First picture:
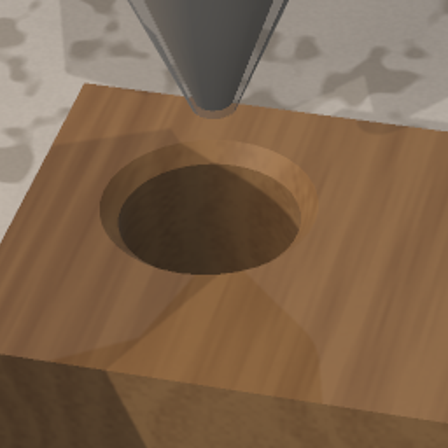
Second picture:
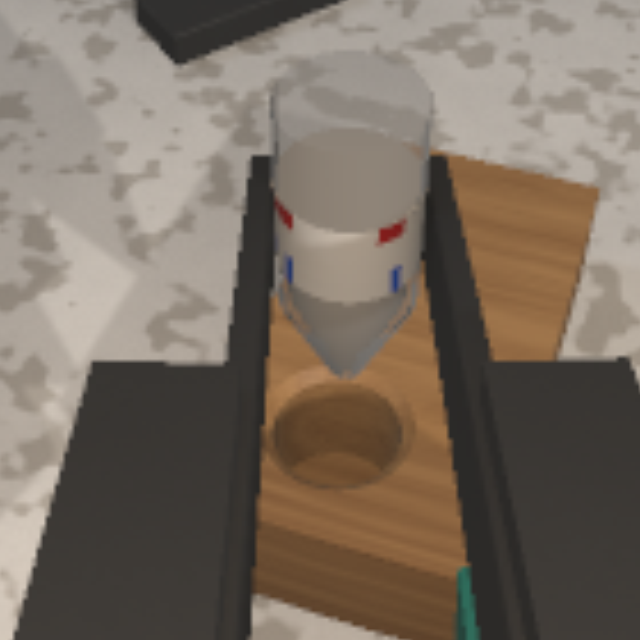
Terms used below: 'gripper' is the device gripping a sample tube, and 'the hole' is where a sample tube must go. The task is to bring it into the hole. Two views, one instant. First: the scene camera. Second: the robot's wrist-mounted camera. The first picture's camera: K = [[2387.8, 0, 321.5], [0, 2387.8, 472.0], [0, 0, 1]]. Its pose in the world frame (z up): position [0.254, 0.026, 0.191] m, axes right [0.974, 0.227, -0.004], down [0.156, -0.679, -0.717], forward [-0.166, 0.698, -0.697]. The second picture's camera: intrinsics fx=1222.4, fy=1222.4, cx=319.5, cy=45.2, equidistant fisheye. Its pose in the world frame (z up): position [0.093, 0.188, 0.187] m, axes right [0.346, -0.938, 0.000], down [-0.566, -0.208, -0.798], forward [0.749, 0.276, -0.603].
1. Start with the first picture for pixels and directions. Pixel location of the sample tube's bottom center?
(214, 105)
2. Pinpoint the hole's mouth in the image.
(209, 205)
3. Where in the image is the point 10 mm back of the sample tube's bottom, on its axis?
(210, 23)
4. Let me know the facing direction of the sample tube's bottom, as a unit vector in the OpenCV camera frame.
[0.00, 0.72, 0.70]
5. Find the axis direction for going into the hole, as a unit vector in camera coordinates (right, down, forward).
[0.00, 0.72, 0.70]
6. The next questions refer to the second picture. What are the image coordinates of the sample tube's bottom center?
(345, 366)
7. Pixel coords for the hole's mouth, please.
(337, 425)
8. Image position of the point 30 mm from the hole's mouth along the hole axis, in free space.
(339, 296)
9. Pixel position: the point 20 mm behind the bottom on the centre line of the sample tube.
(347, 273)
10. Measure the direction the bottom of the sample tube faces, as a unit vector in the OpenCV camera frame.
[0.00, 0.80, 0.60]
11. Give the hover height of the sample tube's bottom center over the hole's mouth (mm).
14
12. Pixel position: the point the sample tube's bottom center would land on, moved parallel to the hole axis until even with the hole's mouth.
(344, 420)
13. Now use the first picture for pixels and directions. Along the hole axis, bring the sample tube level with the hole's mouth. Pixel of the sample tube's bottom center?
(218, 210)
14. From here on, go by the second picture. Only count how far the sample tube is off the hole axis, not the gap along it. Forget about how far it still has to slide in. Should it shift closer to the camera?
Yes
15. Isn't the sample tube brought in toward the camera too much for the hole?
No
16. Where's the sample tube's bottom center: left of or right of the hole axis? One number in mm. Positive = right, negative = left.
1
